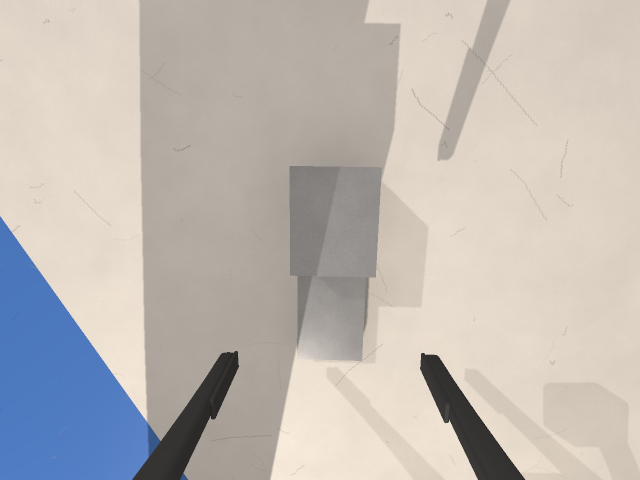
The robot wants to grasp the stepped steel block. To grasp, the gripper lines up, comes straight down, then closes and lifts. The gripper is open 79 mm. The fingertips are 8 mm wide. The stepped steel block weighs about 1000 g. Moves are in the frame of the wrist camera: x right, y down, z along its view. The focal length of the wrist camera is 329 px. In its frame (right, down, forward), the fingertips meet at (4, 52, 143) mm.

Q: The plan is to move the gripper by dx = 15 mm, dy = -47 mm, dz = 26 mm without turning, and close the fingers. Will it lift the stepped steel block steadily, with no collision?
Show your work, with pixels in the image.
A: Open fingertips: (281, 249) and (435, 249)
Their height above the table: 29 mm
Way in: clear.
The fingers overlap it by 21 mm from their tips.
Width at the pads: 38 mm
Once gripped, the pads press on it head-on.
Weight: about 1000 g
Center of mass: (332, 243), 1 mm horizontally from the middle of where it's gripped
The pads can hold that.
Answer: Yes
